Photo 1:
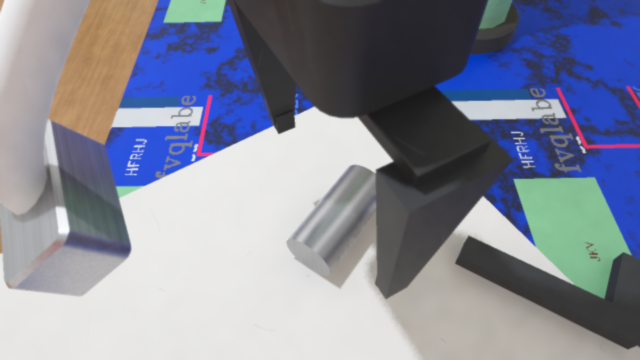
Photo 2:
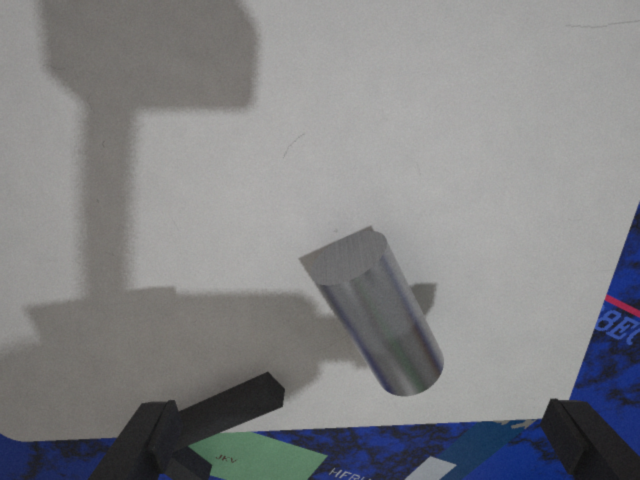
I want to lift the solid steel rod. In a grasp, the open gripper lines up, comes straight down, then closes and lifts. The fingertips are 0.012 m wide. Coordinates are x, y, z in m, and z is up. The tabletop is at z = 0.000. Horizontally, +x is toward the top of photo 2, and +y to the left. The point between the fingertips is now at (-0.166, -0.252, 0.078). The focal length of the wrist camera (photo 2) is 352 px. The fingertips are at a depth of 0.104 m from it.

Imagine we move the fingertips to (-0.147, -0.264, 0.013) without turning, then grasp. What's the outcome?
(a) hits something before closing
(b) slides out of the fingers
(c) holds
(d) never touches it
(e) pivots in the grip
b

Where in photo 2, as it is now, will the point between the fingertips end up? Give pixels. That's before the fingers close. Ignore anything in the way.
(376, 247)

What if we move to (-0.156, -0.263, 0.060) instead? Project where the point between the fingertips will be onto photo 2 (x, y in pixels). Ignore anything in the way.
(389, 343)

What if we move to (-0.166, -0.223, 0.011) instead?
(285, 279)
